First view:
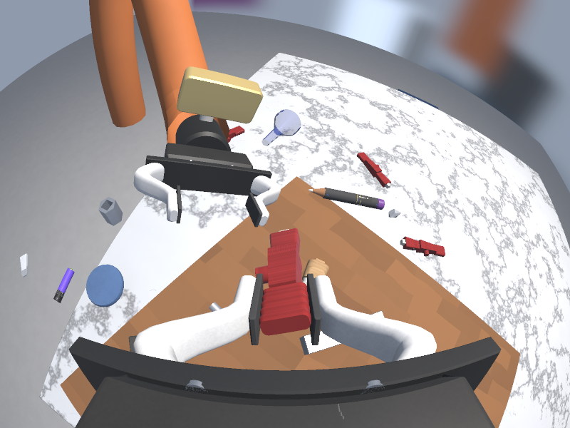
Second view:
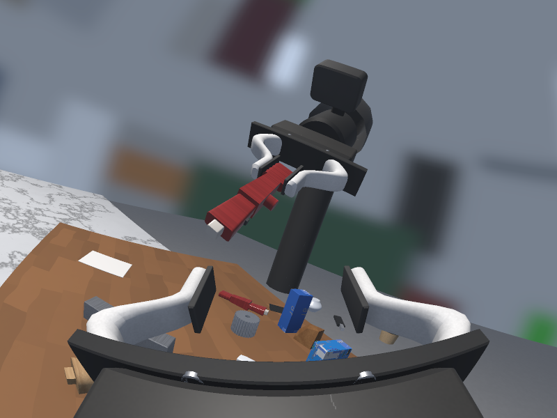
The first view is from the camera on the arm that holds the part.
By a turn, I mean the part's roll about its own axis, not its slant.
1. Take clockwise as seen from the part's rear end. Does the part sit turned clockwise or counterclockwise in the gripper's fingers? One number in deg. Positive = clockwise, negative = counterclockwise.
-13
